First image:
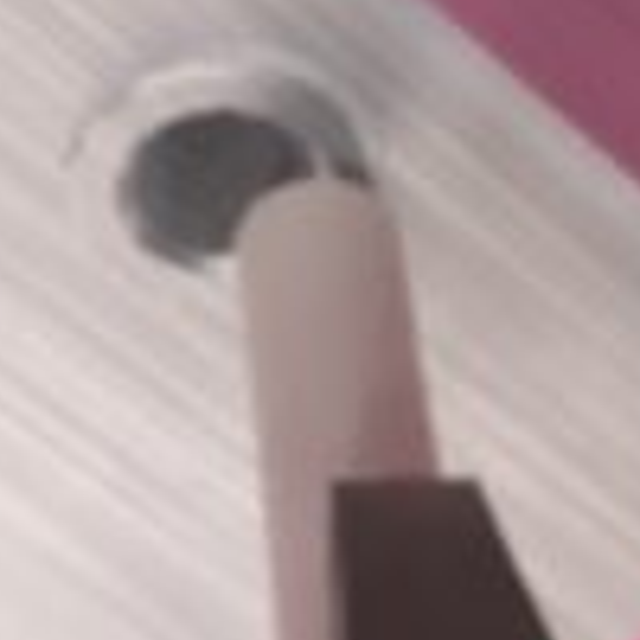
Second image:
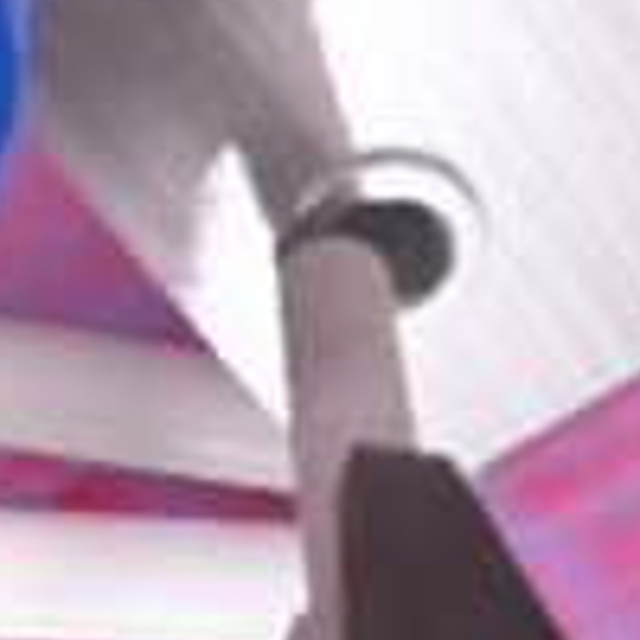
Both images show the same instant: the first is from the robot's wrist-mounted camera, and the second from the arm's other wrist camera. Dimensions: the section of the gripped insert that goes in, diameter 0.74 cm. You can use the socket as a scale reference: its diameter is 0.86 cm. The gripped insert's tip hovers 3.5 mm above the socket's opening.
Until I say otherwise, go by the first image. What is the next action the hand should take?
Swing the gripped insert's back end 4.5° left and 2.5° away from the camera, pivoting on its tip. Move the gripped insert 0.0042 m left. Then guide it straight in.
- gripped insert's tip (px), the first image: (317, 246)
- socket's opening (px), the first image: (224, 194)
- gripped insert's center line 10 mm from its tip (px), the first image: (338, 392)
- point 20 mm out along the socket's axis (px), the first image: (216, 506)
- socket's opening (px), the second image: (383, 258)
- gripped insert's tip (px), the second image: (331, 285)
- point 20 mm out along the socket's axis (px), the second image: (450, 457)
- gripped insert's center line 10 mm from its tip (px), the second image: (346, 387)
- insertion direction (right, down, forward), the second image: [-0.09, -0.55, 0.83]
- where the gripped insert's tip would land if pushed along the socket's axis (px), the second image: (321, 253)
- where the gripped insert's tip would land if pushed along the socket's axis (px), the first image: (317, 196)
